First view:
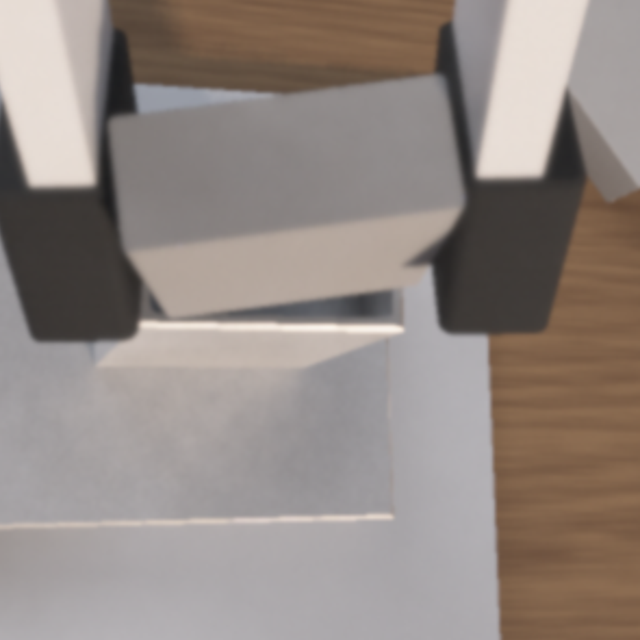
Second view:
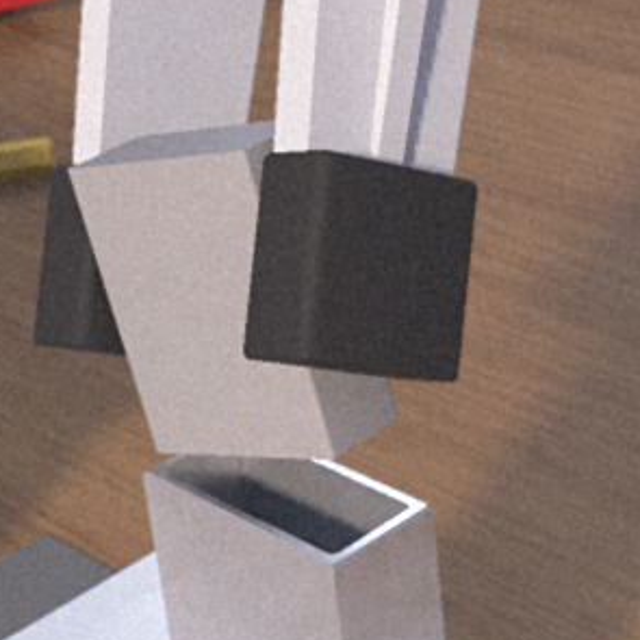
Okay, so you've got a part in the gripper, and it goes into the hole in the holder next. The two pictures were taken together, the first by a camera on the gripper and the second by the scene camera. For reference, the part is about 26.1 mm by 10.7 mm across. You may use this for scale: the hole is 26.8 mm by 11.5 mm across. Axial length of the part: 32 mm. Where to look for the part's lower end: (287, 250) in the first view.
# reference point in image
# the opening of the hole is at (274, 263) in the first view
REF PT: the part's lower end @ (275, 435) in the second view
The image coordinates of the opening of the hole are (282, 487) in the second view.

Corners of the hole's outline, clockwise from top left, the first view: (149, 205), (390, 215), (393, 318), (150, 313)
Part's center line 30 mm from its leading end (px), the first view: (285, 169)
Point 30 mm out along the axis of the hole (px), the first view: (364, 197)
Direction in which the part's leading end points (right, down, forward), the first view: [0.01, 0.15, 0.99]
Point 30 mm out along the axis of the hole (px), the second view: (249, 229)
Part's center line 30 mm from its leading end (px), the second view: (192, 160)
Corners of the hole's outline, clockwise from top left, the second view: (159, 470), (237, 426), (413, 506), (333, 556)
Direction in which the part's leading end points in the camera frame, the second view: [0.28, 0.92, 0.26]
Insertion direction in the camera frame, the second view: [0.12, 0.88, 0.47]
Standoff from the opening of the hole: 6 mm
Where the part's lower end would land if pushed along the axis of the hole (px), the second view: (281, 486)
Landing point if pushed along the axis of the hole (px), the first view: (271, 262)
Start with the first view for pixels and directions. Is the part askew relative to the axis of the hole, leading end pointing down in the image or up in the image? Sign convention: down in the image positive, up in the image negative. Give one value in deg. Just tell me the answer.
1
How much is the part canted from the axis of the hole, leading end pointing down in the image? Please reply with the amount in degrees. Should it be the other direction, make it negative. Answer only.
1
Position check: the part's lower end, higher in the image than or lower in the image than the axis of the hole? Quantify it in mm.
0 mm
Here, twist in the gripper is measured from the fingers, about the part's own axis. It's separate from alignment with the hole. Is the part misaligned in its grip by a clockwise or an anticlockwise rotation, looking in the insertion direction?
Anticlockwise
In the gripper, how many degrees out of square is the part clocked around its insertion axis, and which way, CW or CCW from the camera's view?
7° CCW
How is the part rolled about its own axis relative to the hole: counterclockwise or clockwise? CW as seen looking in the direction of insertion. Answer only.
Counterclockwise
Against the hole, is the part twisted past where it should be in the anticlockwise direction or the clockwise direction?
anticlockwise
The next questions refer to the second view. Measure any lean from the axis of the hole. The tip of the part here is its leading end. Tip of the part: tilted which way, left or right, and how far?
9° to the right
